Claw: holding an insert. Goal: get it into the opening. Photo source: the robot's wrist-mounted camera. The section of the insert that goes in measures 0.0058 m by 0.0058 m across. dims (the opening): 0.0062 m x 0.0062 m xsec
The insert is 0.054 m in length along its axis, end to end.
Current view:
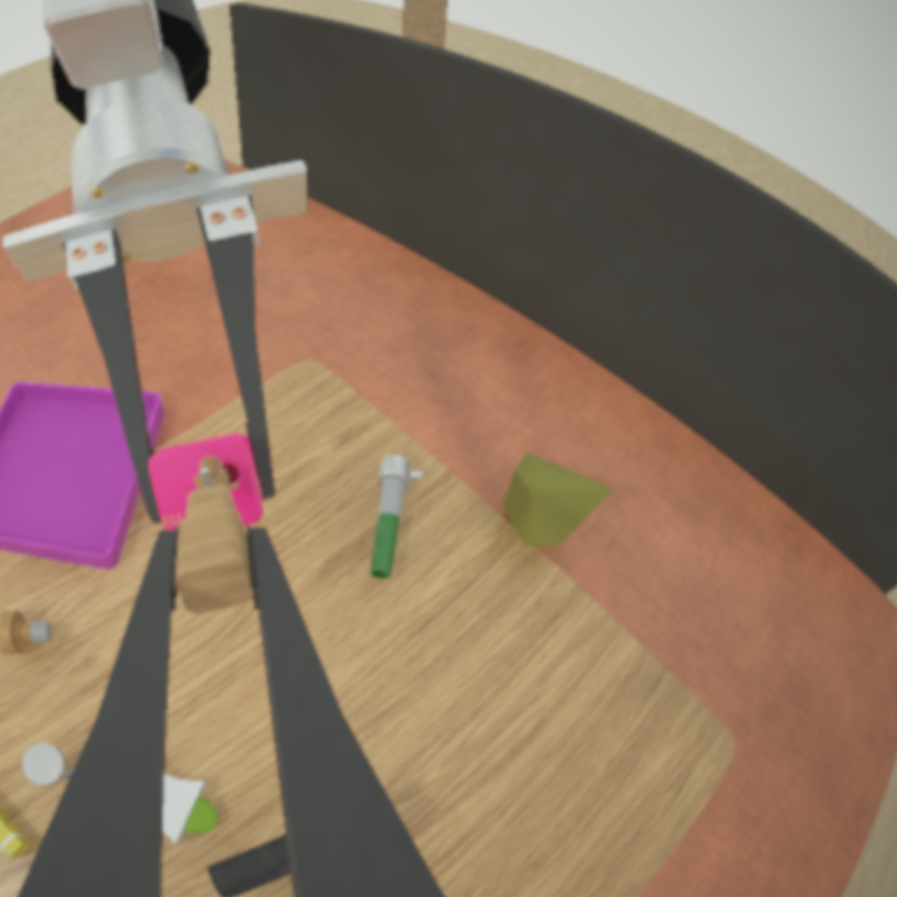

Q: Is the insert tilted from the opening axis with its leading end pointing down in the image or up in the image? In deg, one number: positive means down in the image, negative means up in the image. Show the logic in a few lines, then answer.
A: Leading end at (211, 465)
50 mm back along its center line: (214, 577)
If it were straight, that would be at (197, 499)
The difference has a component of 80.9 px down in the image
At about 5.07 px/mm, that's 80.9 / 5.07 = 16.0 mm
Its tail end leans asin(16.0 / 50) = 19° that way, so its leading end points up in the image
So: -19
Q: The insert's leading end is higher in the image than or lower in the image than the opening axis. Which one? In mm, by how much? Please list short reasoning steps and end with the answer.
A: Leading end at (211, 465), opening at (227, 475)
Gap along the axis ≈ 3.6 mm
Pushed straight in, it lands at (211, 463)
Its miss has a component of 11.4 px up in the image
Scale that way ≈ 3.64 px/mm
Offset = 11.4 / 3.64 = 3.1 mm
So: Higher, 3.1 mm
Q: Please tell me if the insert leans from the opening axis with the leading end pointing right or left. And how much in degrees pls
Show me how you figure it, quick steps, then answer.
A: Leading end at (211, 465)
50 mm back along its center line: (214, 577)
If it were straight, that would be at (197, 499)
The difference has a component of 14.5 px right
At about 5.24 px/mm, that's 14.5 / 5.24 = 2.8 mm
Its tail end leans asin(2.8 / 50) = 3° that way, so its leading end points left
So: Left, 3°
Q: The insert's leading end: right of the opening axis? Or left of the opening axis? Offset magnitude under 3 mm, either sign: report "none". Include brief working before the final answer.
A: Leading end at (211, 465), opening at (227, 475)
Gap along the axis ≈ 3.6 mm
Pushed straight in, it lands at (211, 463)
Its miss has a component of 15.9 px left
Scale that way ≈ 3.67 px/mm
Offset = 15.9 / 3.67 = 4.3 mm
So: Left
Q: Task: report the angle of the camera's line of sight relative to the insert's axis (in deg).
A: 26°
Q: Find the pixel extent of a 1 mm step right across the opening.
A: 3.7
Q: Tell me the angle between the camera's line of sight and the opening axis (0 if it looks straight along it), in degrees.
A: 8°
